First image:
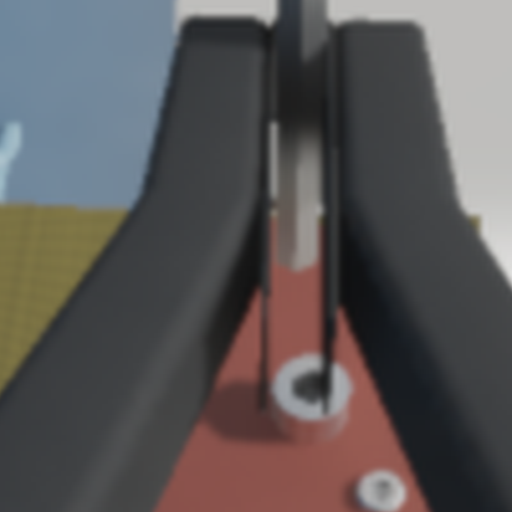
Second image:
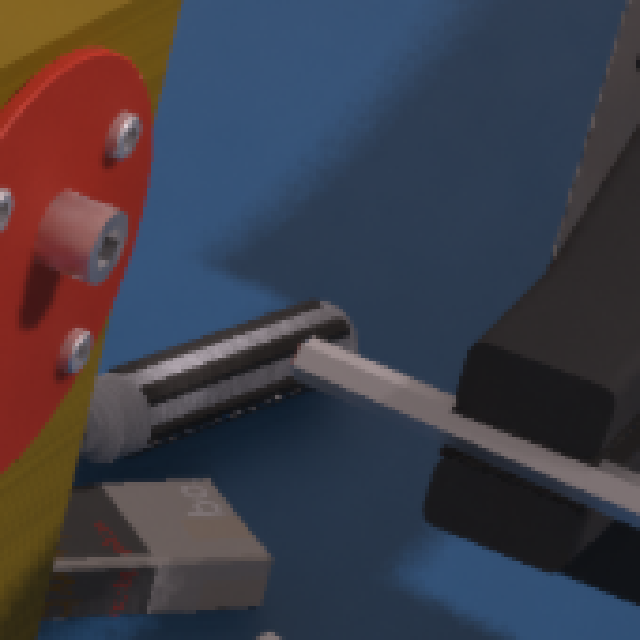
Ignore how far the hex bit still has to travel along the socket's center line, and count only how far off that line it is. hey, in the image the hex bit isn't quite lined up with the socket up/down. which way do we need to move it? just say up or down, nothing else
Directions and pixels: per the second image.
up
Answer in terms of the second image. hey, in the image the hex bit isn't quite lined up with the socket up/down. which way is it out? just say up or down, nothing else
down
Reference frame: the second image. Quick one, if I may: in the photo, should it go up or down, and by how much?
Up, 3 mm
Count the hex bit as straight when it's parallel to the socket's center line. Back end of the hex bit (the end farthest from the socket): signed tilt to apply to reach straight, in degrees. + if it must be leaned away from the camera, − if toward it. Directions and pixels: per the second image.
2.6°
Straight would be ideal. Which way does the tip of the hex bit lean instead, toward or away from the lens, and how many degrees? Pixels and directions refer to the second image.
Away from the lens, 2.6°
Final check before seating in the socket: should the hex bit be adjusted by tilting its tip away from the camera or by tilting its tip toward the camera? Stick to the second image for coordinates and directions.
It should be adjusted by tilting its tip 2.6° toward the camera.
